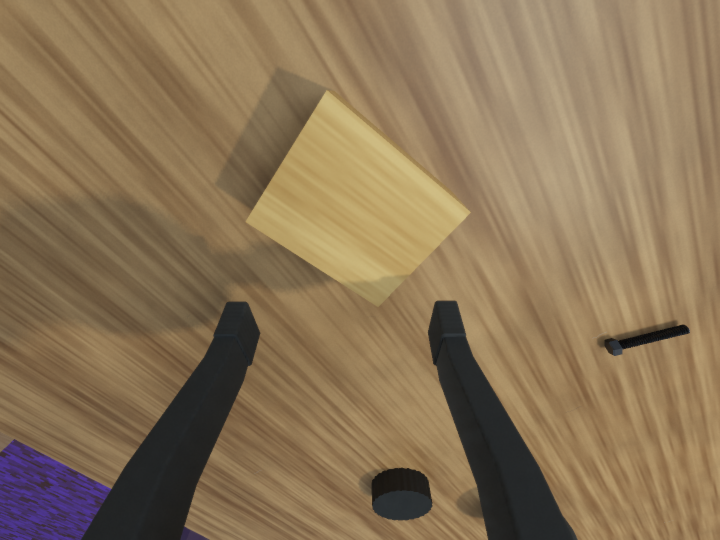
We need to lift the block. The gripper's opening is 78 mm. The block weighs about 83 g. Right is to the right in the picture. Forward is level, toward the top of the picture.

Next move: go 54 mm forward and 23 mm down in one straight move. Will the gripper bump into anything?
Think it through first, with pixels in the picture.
Path of the gripper's tip: [342, 317] to [341, 182]
Height above the table: 45 mm to 22 mm
After 31 mm, a finger hits the block at [432, 251].
Answer: Yes
